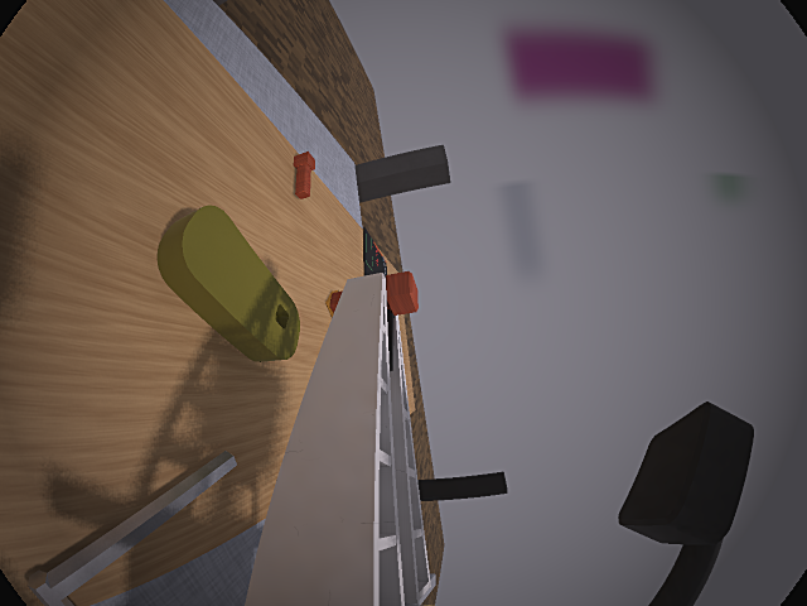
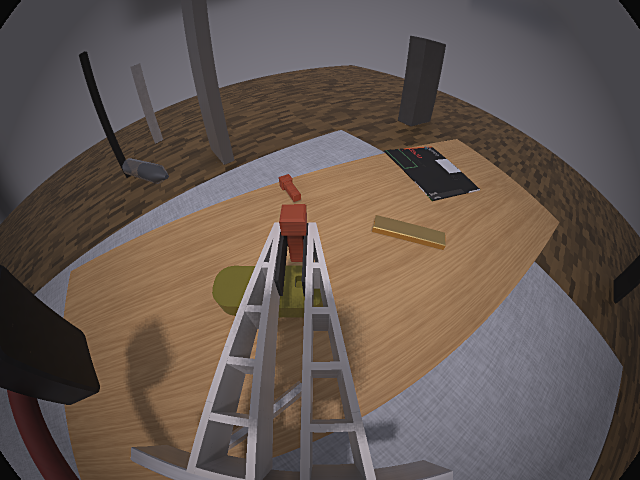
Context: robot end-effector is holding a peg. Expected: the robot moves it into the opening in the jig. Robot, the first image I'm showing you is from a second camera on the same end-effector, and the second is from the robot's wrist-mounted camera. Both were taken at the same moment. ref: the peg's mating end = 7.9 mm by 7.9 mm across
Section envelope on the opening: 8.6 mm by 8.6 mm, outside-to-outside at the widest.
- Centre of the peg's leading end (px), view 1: (334, 305)
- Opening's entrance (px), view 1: (282, 316)
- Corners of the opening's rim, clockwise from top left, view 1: (279, 302), (289, 314), (285, 330), (274, 319)
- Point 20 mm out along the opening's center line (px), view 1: (322, 309)
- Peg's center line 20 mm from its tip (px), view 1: (381, 296)
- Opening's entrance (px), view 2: (302, 281)
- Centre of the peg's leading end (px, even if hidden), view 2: (298, 256)
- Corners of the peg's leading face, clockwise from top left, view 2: (292, 251), (305, 251), (304, 261), (291, 261)
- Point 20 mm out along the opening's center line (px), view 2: (299, 263)
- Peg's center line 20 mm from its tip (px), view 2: (295, 231)
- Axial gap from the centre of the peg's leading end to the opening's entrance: 26 mm
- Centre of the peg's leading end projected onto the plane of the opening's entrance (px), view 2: (301, 280)
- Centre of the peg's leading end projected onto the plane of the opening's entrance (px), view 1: (282, 314)

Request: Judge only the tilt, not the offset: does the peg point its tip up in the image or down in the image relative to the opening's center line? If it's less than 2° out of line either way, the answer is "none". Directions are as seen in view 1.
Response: none

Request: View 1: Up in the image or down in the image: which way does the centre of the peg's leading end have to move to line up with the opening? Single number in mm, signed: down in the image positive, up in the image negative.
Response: 1

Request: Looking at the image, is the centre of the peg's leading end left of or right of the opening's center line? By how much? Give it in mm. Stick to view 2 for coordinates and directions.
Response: 0 mm

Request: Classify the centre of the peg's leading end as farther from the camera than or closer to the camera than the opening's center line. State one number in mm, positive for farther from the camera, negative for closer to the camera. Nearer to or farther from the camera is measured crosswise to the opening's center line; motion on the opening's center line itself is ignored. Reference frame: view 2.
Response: 1

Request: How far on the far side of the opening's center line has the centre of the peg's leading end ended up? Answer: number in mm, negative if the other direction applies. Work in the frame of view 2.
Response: 1
